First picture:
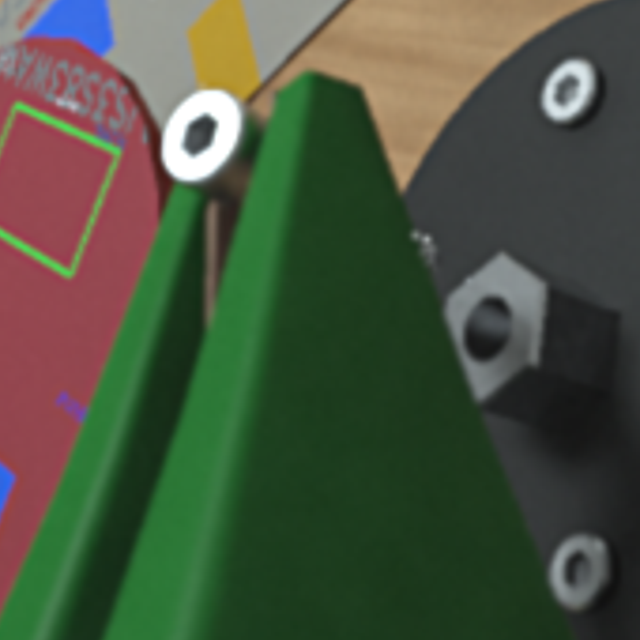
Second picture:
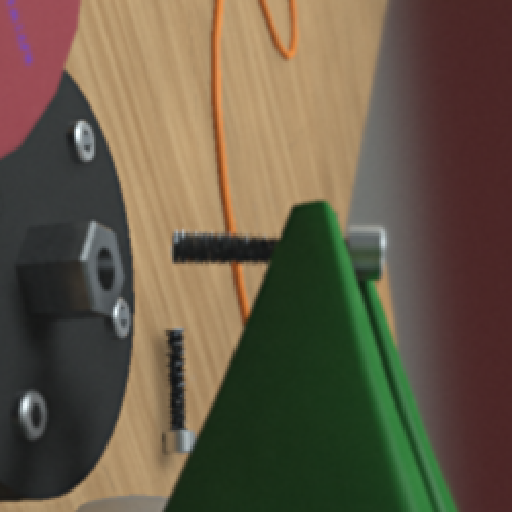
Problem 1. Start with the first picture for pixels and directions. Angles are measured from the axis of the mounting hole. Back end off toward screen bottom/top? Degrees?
Toward screen top, 7°
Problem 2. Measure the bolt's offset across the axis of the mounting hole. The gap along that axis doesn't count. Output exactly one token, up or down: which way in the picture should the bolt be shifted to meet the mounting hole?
down
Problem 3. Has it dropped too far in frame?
No
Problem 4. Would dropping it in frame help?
Yes
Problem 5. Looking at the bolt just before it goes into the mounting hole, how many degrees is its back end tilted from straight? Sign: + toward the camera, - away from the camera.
+12°
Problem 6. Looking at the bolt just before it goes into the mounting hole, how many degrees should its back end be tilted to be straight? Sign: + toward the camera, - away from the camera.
-12°
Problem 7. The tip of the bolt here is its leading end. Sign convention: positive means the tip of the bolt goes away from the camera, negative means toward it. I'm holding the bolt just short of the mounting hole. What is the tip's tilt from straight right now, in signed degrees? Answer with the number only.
12
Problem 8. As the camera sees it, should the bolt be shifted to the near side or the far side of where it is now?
the near side
